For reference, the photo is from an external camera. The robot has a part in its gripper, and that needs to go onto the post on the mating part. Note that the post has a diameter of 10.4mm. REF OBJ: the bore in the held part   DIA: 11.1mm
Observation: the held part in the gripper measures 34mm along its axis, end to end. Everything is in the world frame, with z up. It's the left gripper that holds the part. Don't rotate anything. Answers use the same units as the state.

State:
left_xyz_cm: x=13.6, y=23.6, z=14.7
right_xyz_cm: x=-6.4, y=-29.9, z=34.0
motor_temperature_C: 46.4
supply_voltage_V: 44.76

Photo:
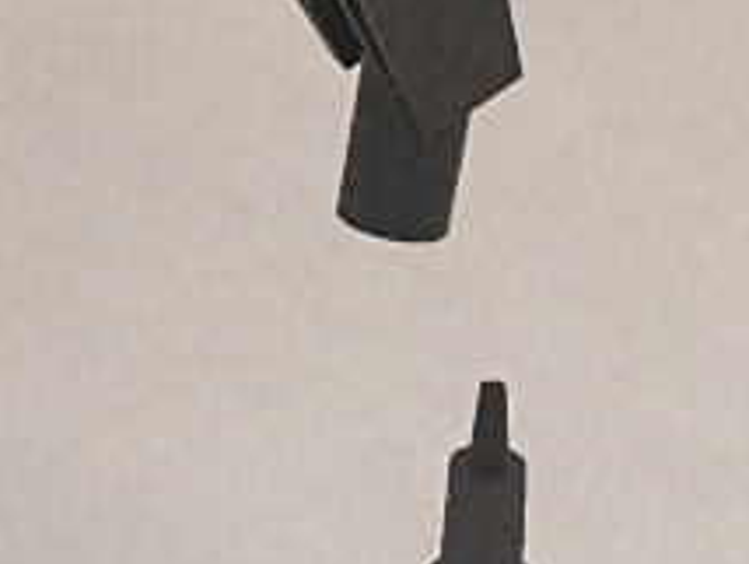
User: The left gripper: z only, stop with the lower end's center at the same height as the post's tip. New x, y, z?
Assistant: x=13.6, y=23.6, z=14.2
